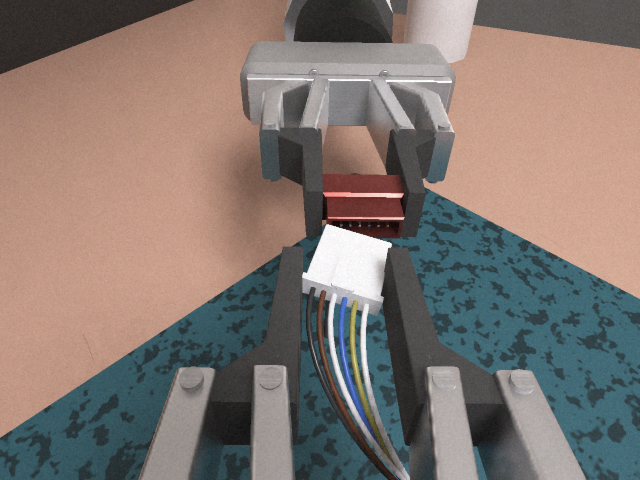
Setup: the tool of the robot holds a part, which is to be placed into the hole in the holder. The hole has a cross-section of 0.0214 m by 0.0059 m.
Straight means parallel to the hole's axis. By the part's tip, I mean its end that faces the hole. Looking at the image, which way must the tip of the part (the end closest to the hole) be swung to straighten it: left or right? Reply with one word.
left
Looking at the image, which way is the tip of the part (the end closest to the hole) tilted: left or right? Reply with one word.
right
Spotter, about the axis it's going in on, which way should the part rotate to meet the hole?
Counterclockwise
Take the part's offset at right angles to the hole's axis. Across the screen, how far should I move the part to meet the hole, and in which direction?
2.8 mm to the right
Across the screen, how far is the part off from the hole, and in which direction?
2.8 mm to the left
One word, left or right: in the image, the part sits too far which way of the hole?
left
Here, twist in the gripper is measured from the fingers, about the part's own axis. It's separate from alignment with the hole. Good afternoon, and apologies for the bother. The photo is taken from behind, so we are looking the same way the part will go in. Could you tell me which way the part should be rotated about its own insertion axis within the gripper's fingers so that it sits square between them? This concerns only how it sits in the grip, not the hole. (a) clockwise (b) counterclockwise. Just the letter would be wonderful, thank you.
b
